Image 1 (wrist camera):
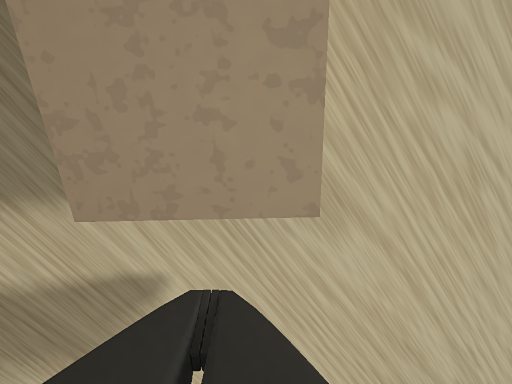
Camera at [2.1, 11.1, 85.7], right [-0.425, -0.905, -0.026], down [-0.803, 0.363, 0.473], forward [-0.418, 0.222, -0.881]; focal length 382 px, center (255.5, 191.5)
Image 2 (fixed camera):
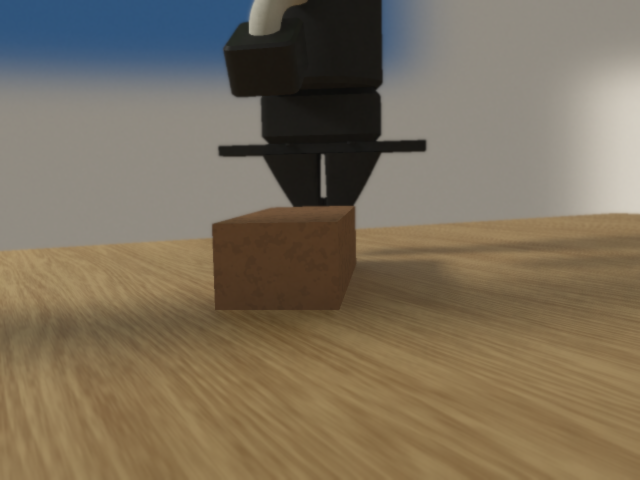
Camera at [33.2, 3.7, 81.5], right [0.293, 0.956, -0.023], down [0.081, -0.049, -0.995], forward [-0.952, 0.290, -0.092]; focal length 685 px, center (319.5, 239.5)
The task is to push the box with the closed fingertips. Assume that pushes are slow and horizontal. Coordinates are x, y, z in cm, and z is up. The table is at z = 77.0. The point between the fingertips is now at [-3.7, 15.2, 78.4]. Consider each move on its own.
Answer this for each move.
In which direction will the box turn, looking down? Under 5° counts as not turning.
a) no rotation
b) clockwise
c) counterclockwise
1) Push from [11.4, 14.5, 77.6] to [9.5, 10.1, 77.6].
b
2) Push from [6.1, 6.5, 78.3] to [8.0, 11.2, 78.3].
c
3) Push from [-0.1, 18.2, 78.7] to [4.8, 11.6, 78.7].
c
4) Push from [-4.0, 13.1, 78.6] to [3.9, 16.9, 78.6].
b
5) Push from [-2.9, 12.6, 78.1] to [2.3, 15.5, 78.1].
b
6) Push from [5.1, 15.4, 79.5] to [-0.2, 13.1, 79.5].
c
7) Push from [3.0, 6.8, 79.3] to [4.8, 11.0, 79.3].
a
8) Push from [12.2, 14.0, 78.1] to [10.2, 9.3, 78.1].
b
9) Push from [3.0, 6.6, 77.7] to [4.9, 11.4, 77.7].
a
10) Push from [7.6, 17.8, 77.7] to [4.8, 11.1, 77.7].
a
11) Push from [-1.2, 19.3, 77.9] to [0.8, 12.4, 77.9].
c
